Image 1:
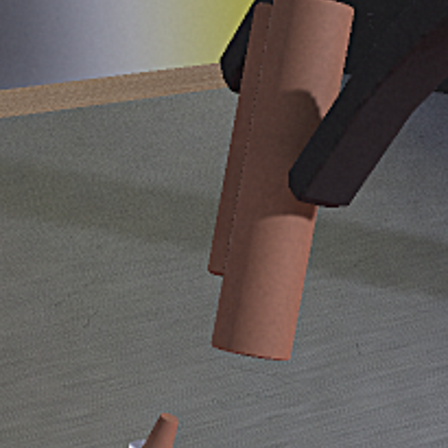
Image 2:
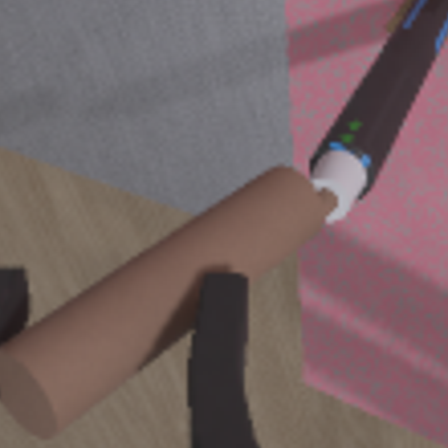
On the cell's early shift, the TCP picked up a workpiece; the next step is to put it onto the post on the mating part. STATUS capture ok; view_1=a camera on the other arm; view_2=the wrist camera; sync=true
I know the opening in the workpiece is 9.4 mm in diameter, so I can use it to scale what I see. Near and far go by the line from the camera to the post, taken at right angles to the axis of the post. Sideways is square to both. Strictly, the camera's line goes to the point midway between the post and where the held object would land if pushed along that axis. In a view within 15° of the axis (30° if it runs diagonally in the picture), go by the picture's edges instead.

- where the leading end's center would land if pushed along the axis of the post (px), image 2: [314, 166]
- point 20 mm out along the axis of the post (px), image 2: [274, 289]
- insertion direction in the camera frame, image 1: [-0.34, 0.89, 0.29]
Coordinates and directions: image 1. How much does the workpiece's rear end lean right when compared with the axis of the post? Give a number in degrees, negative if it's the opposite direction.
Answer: -11.3
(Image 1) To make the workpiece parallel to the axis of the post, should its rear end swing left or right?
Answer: right
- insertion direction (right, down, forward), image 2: [0.32, -0.53, 0.78]
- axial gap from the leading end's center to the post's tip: 11.4 mm
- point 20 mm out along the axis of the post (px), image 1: [218, 291]
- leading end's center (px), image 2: [292, 202]
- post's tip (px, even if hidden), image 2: [315, 218]
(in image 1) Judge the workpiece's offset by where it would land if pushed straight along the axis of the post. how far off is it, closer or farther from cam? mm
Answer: farther, 5.9 mm
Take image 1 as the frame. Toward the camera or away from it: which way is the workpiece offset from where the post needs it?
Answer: Away
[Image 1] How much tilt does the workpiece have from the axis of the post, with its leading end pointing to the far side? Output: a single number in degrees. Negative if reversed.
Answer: -14.1
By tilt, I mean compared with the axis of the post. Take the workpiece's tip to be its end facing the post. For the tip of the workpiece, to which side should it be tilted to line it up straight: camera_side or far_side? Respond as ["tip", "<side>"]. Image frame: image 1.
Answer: ["tip", "far_side"]
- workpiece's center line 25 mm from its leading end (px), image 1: [281, 181]
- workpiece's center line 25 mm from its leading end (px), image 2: [174, 286]
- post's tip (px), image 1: [169, 417]
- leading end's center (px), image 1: [250, 353]
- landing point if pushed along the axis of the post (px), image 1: [222, 421]
